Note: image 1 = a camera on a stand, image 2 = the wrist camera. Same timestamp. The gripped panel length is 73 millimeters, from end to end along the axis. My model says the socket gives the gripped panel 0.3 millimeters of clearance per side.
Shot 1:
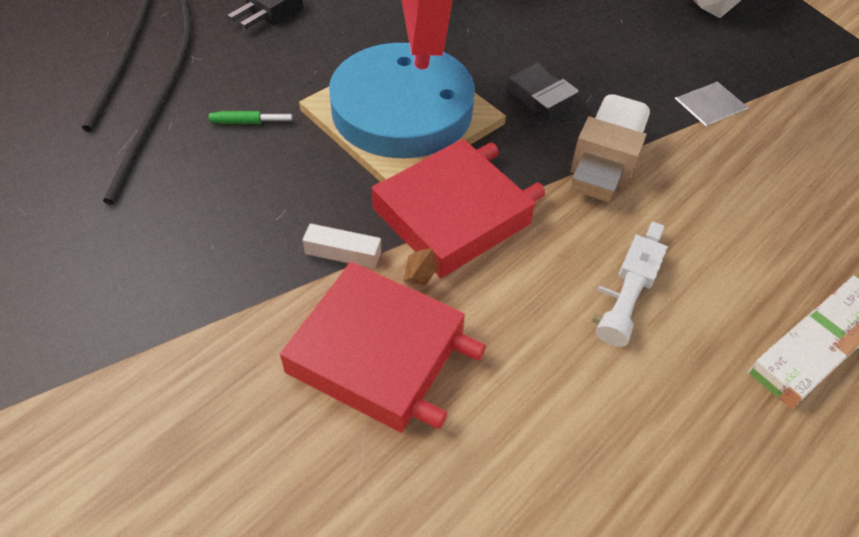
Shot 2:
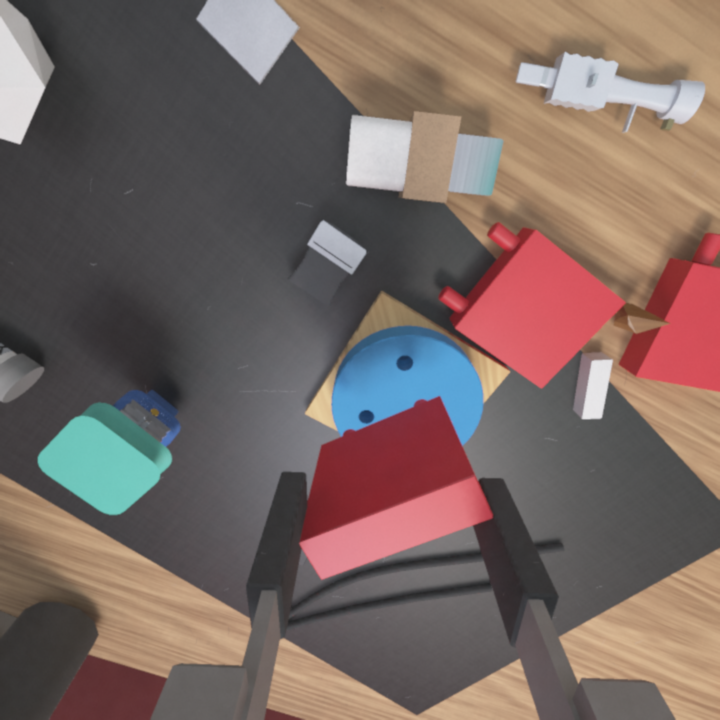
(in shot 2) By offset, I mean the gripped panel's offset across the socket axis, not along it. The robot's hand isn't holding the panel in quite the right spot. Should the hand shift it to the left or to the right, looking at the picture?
It should shift it to the right.

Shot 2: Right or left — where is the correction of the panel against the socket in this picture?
Right

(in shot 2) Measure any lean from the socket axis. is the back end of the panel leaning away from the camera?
no

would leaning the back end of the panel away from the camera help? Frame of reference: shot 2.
yes

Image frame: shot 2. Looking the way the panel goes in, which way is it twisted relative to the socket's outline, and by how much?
Clockwise, 33°

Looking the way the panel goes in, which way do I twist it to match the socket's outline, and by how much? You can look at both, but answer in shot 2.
Counterclockwise, 33°

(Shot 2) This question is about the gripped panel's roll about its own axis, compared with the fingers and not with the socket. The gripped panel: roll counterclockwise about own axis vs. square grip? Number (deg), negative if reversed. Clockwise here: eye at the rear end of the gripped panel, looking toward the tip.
27

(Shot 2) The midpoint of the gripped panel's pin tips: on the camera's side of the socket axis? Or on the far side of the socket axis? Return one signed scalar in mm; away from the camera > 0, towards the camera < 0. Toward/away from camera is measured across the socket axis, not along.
5.1
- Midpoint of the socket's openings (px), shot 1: [425, 77]
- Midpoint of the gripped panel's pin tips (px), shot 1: [417, 42]
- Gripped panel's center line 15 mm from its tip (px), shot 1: [420, 19]
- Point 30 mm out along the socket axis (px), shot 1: [426, 31]
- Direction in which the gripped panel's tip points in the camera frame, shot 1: [-0.13, 0.58, 0.81]
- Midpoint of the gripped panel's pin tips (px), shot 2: [385, 421]
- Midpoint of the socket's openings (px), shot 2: [384, 390]
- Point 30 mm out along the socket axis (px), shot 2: [387, 421]
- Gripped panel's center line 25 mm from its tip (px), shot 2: [387, 447]
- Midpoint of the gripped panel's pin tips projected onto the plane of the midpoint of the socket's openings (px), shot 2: [383, 399]
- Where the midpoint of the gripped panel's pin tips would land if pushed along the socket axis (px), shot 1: [416, 75]

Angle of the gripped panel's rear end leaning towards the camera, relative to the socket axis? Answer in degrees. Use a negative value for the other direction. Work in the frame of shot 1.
1

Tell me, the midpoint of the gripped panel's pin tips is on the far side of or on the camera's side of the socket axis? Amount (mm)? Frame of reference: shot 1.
1.9 mm to the far side

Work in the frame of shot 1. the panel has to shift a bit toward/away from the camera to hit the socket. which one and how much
toward, 1.9 mm
